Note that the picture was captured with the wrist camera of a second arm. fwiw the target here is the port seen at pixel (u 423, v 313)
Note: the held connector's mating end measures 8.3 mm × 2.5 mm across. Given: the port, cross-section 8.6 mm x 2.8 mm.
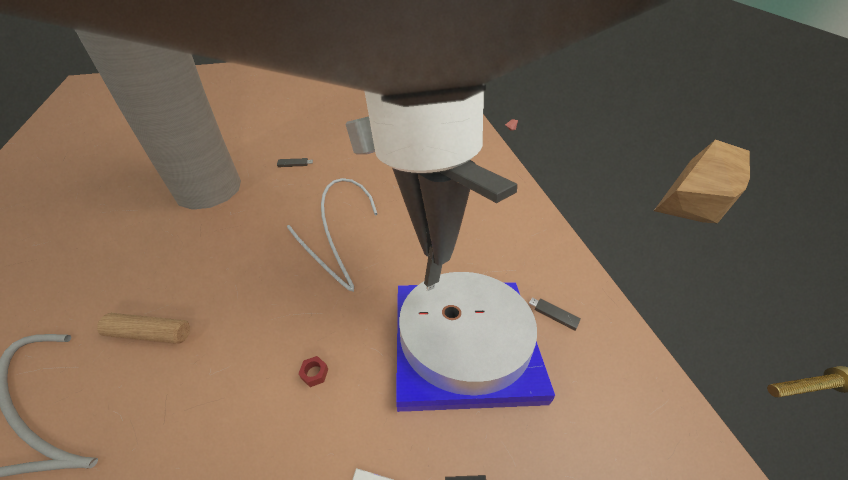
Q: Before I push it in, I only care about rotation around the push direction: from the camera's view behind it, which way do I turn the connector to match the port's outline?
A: Clockwise
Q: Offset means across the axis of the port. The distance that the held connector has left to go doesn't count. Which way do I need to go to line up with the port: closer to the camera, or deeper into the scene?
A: Closer to the camera.
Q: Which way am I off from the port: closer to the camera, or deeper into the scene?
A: Deeper into the scene.
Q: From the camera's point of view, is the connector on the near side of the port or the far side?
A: The far side.
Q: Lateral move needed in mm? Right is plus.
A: -5.3 mm
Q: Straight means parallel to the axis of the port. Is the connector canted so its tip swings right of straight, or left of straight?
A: Left
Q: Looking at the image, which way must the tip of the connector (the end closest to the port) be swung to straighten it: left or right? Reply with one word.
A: right
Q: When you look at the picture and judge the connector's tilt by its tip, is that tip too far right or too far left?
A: The tip is too far left.
